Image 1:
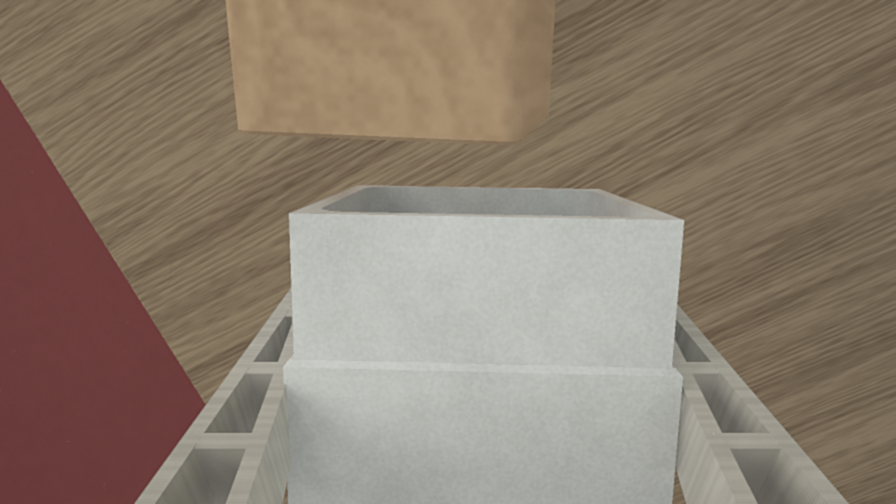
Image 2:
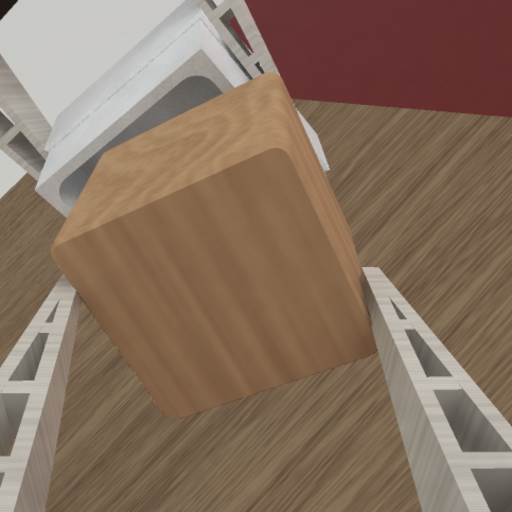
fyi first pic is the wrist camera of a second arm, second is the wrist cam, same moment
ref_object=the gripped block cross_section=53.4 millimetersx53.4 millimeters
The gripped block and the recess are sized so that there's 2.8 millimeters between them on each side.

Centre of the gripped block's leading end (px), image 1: (412, 124)
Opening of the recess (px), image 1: (480, 198)
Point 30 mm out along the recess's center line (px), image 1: (484, 56)
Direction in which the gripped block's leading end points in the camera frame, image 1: [-0.01, 0.95, 0.31]
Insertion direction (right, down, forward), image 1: [-0.01, 0.98, 0.18]
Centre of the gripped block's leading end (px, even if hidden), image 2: (227, 198)
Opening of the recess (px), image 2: (187, 200)
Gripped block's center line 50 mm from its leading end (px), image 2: (218, 298)
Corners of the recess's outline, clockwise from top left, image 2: (50, 191), (199, 65), (322, 209), (178, 304)
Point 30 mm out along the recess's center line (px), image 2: (187, 258)
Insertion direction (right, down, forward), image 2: [0.00, -0.60, 0.80]
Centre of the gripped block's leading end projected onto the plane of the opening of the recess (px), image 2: (224, 170)
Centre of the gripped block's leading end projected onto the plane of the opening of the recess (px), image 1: (412, 197)

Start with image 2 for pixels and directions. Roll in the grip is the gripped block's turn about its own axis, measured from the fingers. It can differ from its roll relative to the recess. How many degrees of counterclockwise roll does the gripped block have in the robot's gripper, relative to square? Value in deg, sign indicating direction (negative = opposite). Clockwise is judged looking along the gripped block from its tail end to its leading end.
+27.1

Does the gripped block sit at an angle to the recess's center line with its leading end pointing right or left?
Right

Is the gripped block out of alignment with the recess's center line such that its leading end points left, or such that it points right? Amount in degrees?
Right, 4.6 degrees

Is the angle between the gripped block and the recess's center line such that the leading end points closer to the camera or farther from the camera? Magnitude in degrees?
Farther, 6.0 degrees

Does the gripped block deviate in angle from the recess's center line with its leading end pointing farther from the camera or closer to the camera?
Farther

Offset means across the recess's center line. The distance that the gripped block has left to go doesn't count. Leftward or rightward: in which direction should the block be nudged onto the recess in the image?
Leftward

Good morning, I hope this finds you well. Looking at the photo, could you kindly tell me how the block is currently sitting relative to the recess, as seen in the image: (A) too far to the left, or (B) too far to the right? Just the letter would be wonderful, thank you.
B

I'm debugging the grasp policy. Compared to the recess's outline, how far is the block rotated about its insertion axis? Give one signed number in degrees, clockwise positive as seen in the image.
12.5°

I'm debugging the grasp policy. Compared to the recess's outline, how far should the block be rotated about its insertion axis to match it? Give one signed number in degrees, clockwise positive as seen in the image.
-12.5°

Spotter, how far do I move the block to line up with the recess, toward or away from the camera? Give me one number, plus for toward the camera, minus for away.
-9.6 mm

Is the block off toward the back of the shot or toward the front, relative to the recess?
Toward the front

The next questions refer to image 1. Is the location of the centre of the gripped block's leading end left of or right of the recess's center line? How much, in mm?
Left, 15.0 mm

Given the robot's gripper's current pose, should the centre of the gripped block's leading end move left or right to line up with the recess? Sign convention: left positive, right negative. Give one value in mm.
-15.0
